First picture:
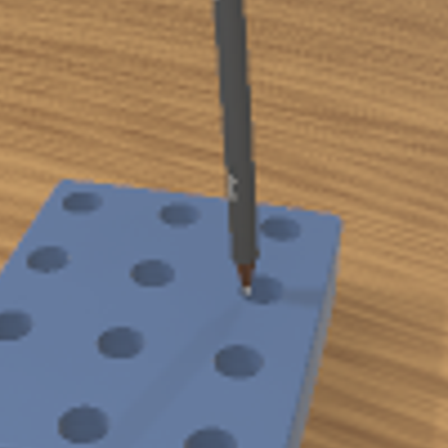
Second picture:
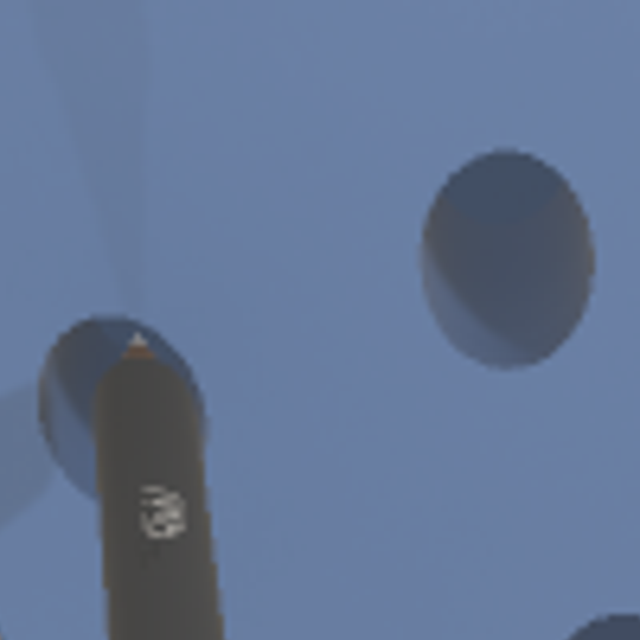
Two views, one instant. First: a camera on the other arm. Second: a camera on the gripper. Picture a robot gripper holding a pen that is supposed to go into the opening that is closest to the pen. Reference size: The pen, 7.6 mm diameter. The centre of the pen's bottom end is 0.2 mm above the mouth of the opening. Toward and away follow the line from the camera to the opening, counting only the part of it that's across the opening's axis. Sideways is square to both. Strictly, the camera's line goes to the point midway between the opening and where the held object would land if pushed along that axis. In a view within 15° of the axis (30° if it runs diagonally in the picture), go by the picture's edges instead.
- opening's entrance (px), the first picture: [261, 289]
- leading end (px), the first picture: [247, 295]
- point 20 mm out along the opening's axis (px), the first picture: [264, 230]
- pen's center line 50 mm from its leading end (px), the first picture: [237, 130]
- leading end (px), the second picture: [138, 342]
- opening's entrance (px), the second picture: [123, 418]
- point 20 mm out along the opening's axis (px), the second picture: [100, 533]
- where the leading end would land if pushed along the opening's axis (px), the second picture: [138, 341]
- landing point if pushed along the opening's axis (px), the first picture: [247, 296]

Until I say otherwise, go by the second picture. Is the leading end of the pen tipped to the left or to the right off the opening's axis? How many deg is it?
left, 7°

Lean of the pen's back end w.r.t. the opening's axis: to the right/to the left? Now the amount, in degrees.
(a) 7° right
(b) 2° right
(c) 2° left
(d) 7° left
a

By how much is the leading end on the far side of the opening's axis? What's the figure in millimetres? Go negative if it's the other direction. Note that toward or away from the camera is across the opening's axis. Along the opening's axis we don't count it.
-5

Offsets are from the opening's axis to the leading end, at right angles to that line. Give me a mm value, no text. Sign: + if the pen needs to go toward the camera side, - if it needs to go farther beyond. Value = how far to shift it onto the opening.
-5

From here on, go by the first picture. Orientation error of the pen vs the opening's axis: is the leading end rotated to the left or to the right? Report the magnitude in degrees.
right, 5°

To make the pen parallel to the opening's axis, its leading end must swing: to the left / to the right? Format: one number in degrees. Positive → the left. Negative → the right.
5
